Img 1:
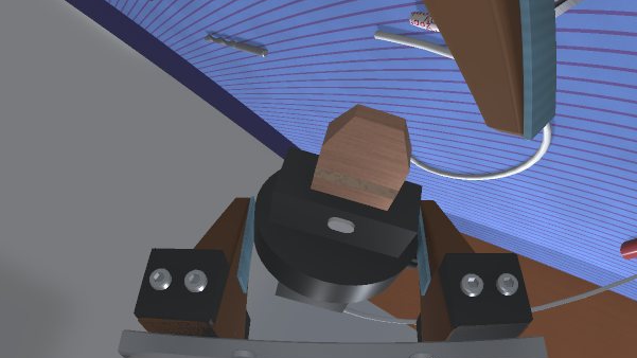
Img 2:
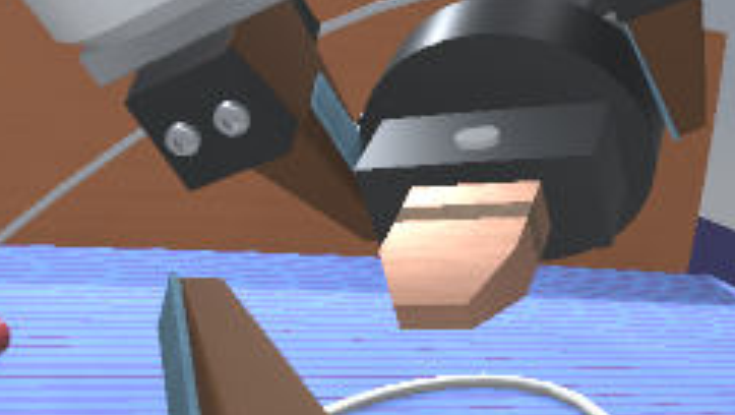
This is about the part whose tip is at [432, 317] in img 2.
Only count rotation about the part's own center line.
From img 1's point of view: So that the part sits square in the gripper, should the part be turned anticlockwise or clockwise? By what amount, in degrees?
anticlockwise, 11 degrees
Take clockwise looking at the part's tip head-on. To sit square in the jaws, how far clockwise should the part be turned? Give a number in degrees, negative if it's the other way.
-11
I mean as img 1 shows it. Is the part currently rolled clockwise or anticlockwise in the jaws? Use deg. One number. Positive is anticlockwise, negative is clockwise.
-11
